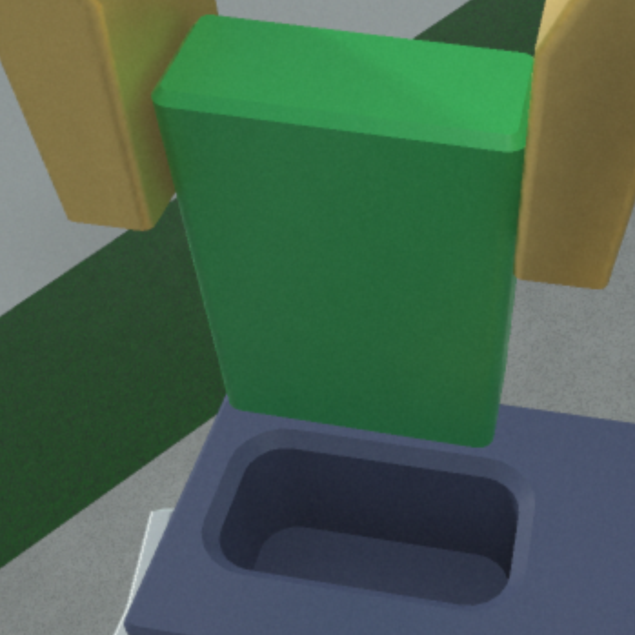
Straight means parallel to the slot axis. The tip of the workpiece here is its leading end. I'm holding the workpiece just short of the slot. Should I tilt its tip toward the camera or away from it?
Toward the camera.
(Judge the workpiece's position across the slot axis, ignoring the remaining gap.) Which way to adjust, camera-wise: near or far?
Near.
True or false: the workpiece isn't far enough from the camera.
False
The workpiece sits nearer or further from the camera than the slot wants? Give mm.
Further, 2.6 mm.
